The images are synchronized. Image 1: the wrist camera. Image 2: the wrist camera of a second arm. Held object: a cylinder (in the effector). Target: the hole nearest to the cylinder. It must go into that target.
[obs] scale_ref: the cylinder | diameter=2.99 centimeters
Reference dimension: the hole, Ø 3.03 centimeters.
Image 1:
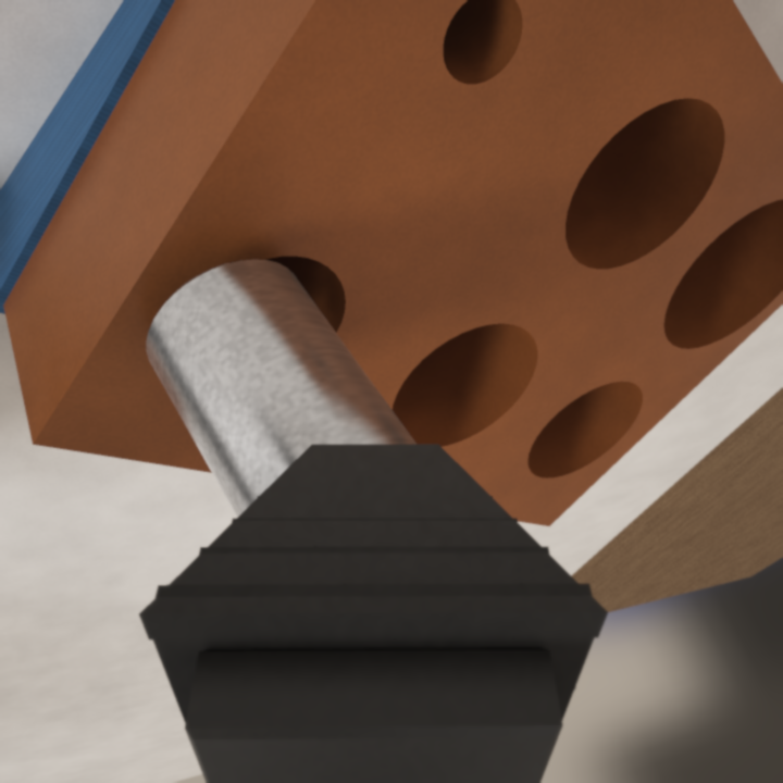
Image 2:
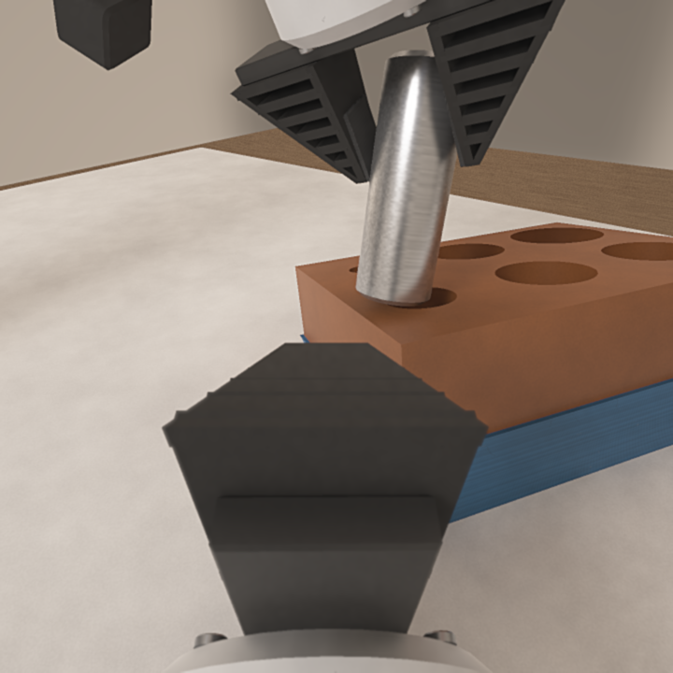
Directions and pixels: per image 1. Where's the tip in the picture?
(222, 316)
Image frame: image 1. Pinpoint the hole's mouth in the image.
(274, 321)
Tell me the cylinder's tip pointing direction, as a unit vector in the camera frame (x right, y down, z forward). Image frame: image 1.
[-0.54, -0.73, 0.42]
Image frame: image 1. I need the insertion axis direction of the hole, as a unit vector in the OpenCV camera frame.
[-0.43, -0.67, 0.60]
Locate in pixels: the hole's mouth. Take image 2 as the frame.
(419, 297)
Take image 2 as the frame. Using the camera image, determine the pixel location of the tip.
(392, 296)
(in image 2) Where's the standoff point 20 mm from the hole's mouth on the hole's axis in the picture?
(417, 248)
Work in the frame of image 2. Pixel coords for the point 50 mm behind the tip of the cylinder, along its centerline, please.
(412, 164)
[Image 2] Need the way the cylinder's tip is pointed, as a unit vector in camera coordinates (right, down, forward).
[-0.11, 0.94, 0.34]
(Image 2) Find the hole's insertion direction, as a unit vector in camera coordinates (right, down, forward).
[0.10, 0.93, 0.36]
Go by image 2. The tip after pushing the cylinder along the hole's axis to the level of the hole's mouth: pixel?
(392, 303)
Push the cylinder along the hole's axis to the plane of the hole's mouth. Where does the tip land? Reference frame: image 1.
(217, 306)
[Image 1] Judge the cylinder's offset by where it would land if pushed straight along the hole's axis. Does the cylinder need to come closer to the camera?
No.
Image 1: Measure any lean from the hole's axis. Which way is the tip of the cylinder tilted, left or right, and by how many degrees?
Left, 5 degrees
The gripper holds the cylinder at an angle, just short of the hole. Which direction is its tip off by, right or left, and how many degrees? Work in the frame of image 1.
Left, 5 degrees
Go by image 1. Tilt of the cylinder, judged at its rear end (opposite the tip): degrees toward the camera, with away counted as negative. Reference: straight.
-11°
